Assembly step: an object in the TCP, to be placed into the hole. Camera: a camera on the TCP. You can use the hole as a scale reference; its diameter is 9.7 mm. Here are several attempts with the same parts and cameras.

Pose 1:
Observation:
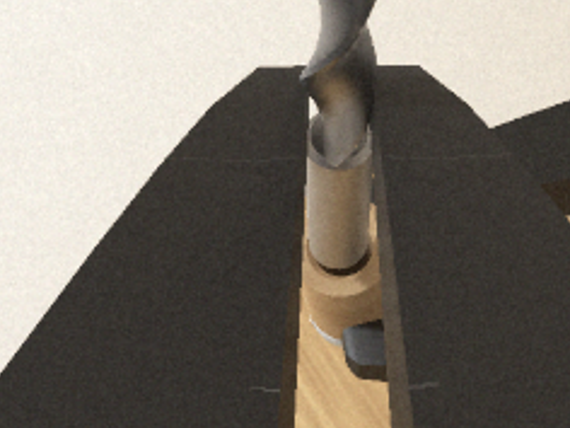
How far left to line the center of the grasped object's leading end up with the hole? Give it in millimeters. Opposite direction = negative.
-0.6
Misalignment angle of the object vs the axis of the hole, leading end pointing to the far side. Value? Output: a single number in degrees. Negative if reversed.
2.9
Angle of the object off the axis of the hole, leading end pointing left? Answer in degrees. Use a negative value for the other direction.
5.2

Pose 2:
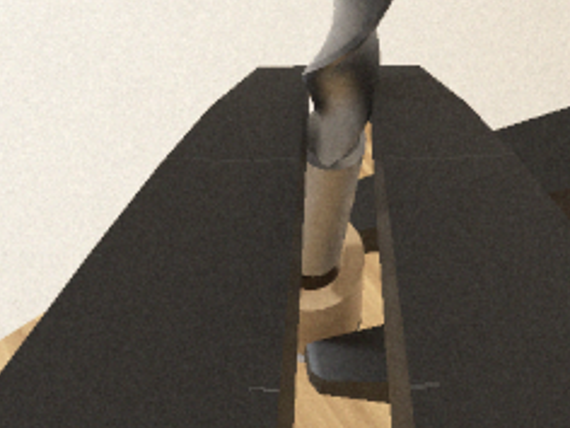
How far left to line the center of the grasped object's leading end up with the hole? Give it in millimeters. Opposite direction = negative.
0.0
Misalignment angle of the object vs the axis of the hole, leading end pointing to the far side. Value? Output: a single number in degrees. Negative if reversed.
0.9
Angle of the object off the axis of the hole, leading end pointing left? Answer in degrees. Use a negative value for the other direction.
5.7

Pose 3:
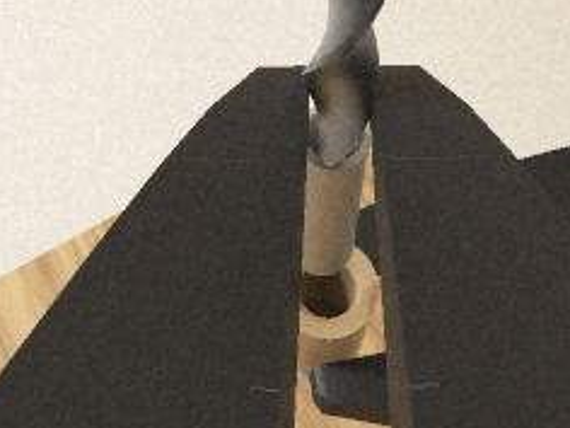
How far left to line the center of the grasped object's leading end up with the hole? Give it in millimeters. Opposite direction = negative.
-2.2
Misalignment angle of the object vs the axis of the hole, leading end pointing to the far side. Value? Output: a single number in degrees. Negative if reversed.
-0.9
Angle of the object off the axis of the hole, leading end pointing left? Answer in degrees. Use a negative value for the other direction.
-2.6

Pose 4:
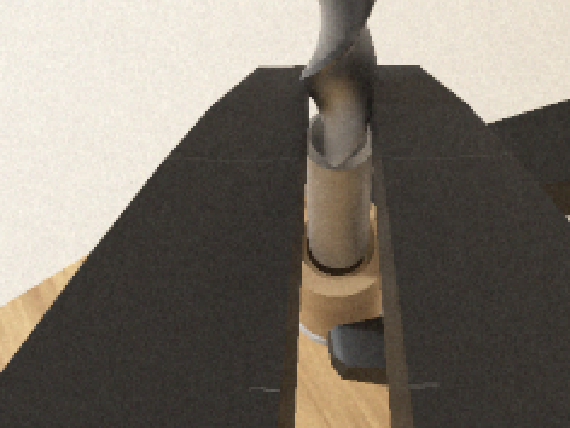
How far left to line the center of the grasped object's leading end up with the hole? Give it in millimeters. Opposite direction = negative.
0.2
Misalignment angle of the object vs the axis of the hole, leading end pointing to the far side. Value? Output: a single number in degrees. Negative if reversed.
0.0
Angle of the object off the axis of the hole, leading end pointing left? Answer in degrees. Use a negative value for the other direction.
0.0

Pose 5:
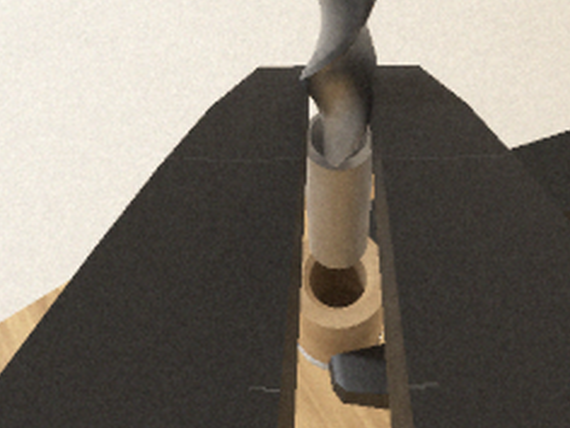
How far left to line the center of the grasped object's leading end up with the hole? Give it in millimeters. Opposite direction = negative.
0.0
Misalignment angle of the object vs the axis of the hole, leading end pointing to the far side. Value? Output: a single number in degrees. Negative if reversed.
0.0
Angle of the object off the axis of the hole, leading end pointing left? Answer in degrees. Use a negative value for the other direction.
0.0

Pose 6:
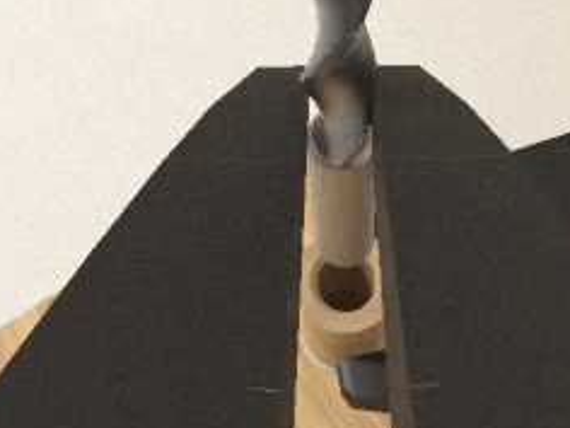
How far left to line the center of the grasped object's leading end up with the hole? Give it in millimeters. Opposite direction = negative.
-0.2
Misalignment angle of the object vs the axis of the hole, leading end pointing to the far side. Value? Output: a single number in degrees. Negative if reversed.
0.3
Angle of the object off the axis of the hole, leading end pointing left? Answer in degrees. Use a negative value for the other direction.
-0.7

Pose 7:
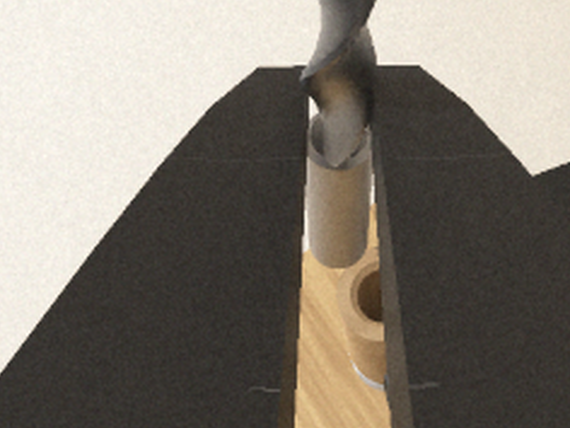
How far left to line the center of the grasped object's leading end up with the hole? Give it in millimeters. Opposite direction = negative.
-5.7
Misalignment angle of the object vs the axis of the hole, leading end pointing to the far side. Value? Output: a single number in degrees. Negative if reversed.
6.4
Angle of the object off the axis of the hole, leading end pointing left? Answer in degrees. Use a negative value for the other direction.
5.7

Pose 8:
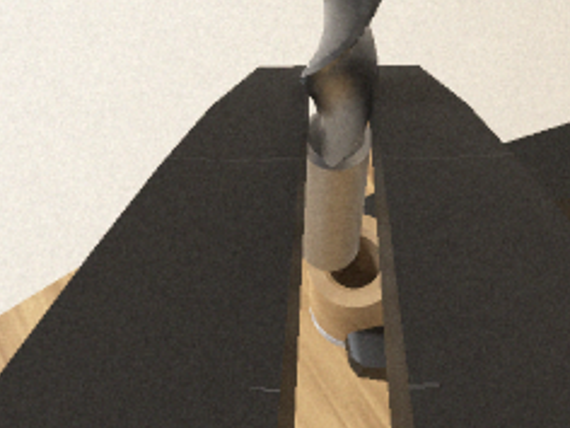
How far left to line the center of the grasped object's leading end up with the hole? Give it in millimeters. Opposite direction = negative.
-4.2
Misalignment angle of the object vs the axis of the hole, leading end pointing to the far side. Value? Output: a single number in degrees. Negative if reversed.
-1.5
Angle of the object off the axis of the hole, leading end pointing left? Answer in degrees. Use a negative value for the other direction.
1.8
